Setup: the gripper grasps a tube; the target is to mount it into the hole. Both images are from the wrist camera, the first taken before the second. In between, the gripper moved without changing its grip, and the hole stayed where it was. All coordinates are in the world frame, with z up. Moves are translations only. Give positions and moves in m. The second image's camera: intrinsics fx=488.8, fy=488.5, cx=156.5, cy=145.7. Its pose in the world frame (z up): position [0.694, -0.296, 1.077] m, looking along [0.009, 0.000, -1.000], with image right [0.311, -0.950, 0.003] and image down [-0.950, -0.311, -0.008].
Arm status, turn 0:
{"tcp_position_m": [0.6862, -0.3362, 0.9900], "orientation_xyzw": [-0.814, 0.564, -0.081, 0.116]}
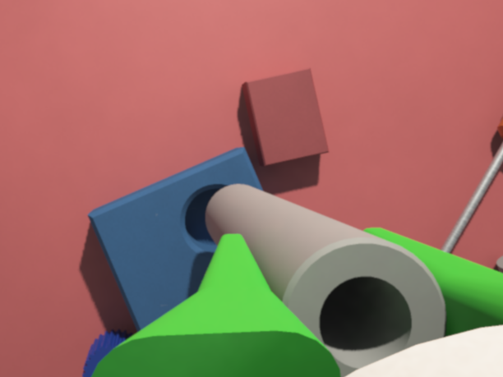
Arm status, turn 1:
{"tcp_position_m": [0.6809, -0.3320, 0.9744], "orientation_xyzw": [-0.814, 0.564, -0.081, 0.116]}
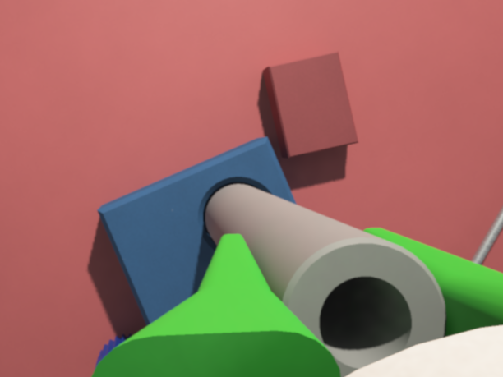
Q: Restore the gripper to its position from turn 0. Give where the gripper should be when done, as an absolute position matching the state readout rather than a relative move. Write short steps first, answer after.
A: Now at [0.6809, -0.3320, 0.9744]
Move by [0.0053, -0.0042, 0.0156]
x: 0.6809 + 0.0053 = 0.6862
y: -0.3320 - 0.0042 = -0.3362
z: 0.9744 + 0.0156 = 0.9900
Final answer: [0.6862, -0.3362, 0.9900]
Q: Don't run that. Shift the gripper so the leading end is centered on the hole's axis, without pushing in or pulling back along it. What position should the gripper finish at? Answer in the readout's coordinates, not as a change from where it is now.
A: [0.6809, -0.3320, 0.9744]
